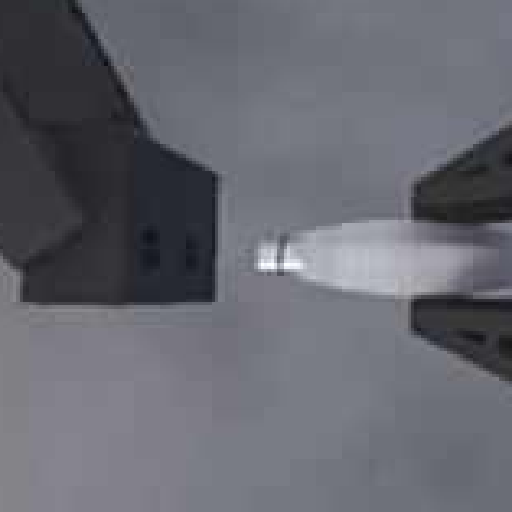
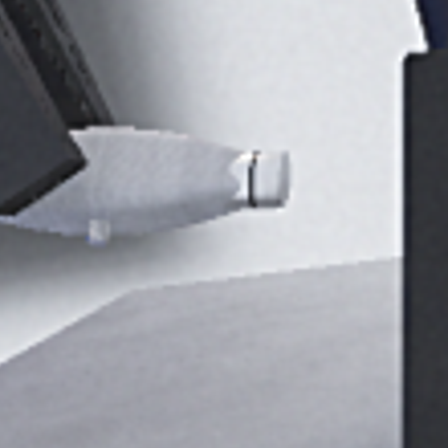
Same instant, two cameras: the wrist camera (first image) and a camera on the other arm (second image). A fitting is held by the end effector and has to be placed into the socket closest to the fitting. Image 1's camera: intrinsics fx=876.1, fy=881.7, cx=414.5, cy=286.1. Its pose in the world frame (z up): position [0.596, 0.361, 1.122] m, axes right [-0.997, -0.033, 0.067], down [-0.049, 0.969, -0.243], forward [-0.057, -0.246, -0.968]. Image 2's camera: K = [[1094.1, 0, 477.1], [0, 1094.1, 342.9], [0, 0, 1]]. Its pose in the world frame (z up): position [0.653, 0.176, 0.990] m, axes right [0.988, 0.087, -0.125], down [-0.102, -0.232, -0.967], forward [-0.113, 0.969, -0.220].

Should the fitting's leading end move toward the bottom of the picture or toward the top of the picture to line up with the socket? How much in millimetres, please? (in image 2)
Down, 0.4 mm

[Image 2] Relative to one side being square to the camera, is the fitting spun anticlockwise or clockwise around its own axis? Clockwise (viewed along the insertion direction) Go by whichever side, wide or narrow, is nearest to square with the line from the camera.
Anticlockwise

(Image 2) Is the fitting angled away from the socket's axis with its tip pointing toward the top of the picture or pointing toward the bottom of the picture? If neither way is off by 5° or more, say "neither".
neither

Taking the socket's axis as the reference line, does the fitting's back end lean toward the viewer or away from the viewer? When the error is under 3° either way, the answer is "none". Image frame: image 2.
none

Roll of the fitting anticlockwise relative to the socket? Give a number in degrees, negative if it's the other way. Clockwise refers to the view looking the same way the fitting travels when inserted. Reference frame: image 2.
+27

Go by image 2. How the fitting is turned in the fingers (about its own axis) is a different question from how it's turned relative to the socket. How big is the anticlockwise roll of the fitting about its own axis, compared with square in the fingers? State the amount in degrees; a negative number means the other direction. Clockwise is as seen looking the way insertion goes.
+27
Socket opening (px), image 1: (151, 250)
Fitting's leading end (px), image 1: (262, 254)
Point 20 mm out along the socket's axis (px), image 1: (270, 252)
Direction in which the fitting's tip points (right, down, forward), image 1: [-1.00, -0.02, 0.04]
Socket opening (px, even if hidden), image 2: (422, 180)
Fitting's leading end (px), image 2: (285, 179)
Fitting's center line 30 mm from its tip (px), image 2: (70, 182)
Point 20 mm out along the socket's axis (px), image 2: (275, 182)
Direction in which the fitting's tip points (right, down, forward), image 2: [1.00, 0.00, -0.09]
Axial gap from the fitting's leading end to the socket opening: 18.7 mm
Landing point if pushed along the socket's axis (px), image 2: (423, 177)
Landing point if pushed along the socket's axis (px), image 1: (150, 251)
